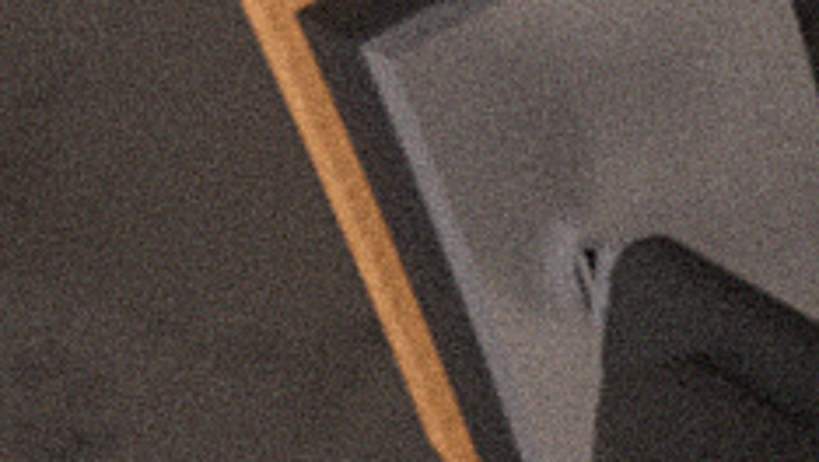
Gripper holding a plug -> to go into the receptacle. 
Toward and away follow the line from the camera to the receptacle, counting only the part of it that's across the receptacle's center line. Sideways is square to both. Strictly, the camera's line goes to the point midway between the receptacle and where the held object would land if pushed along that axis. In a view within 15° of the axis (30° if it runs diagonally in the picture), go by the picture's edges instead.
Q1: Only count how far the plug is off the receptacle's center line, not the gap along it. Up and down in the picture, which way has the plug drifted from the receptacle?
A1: Up
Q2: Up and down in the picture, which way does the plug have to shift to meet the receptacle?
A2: Down
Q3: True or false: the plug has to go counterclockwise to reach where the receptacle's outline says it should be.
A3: True.
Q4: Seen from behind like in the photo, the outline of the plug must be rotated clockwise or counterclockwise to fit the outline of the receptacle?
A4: counterclockwise
